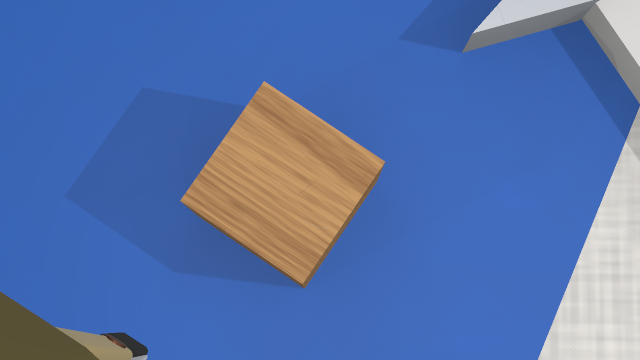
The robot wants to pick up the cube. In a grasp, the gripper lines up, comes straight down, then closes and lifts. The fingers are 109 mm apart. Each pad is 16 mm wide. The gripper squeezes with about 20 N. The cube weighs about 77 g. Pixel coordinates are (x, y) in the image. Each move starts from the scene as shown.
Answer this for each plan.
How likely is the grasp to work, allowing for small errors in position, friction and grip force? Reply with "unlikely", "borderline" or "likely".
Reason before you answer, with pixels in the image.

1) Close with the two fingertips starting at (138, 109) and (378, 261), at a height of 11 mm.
Way in: clear.
The fingers overlap it by 39 mm from their tips.
Width at the pads: 49 mm
Once gripped, the pads press on it head-on.
Weight: about 77 g
Center of mass: (285, 190), 3 mm horizontally from the middle of where it's gripped
The pads can hold that.
Answer: likely

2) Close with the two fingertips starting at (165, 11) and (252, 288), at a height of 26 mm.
Way in: clear.
The fingers overlap it by 25 mm from their tips.
They meet a corner or a slope.
That's too steep for friction to hold.
Answer: unlikely
